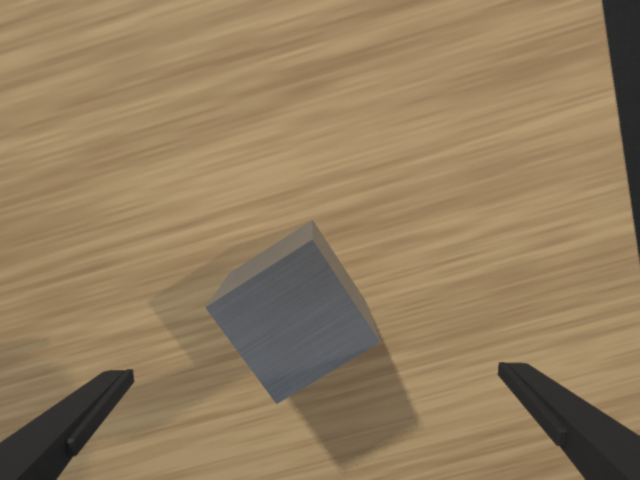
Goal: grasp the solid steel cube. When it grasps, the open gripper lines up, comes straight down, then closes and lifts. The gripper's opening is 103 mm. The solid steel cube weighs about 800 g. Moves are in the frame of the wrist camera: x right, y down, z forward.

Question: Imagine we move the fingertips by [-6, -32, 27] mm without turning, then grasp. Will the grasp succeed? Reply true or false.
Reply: false

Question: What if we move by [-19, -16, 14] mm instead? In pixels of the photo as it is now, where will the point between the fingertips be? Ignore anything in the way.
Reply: [256, 308]

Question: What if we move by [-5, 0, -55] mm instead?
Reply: [280, 477]
